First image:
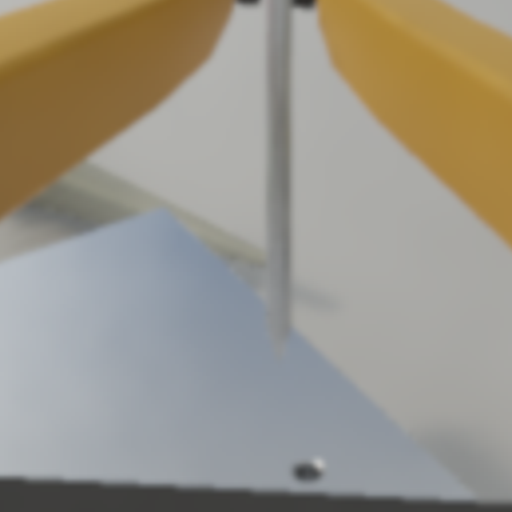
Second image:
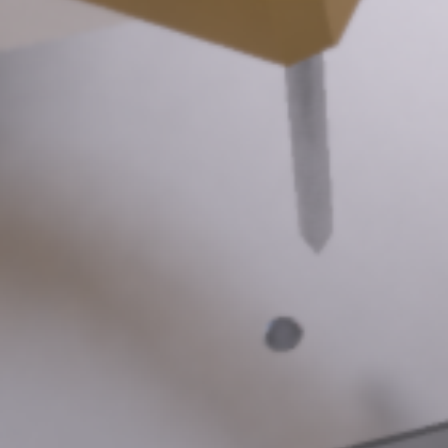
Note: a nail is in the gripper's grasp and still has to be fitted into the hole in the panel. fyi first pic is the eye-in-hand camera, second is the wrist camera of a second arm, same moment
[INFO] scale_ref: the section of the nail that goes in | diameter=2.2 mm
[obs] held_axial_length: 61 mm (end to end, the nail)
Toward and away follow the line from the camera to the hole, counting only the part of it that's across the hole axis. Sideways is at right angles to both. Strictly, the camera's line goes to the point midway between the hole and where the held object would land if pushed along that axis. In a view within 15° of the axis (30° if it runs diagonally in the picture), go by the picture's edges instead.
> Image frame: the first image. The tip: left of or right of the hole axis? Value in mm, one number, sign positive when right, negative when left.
-3
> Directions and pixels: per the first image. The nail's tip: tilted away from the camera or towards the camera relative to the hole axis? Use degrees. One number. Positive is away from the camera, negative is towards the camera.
-10.7
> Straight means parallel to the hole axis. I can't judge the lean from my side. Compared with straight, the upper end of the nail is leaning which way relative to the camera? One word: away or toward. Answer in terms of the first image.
away
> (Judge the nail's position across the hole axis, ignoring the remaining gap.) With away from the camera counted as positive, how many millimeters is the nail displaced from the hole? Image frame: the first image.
4 mm
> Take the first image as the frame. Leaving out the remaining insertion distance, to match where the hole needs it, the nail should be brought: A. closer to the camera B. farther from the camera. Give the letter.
A
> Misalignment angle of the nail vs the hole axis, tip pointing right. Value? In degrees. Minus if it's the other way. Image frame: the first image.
-0.1
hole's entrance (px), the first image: (308, 470)
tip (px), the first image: (279, 361)
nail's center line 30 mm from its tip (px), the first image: (279, 29)
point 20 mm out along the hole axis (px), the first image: (309, 273)
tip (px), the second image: (317, 252)
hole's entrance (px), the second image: (282, 334)
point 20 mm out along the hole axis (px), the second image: (210, 175)
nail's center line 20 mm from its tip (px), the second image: (305, 88)
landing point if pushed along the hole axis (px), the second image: (342, 316)
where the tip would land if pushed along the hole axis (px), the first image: (279, 443)
